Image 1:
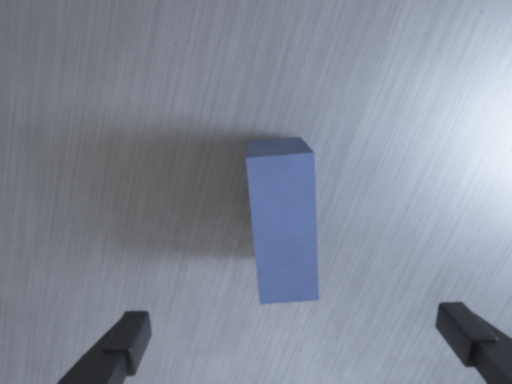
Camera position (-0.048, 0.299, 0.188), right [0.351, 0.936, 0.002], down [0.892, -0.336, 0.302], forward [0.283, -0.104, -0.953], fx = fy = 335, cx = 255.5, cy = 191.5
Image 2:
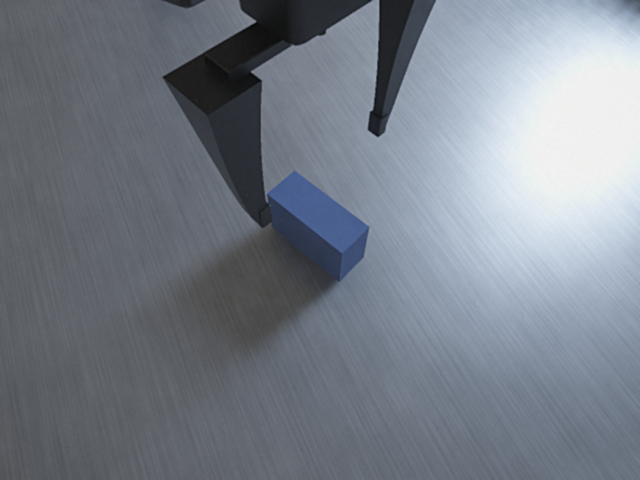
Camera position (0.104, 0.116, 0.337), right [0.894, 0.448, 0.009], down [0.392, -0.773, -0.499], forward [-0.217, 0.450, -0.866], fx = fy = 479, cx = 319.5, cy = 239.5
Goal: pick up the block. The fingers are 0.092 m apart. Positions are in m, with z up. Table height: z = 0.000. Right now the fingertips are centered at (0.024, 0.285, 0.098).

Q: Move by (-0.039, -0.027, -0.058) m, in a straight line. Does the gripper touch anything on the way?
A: Yes.

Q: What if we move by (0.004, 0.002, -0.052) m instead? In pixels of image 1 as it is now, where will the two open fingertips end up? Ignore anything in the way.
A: (191, 254) and (386, 248)

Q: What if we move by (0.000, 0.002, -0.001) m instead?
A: (156, 319) and (440, 312)
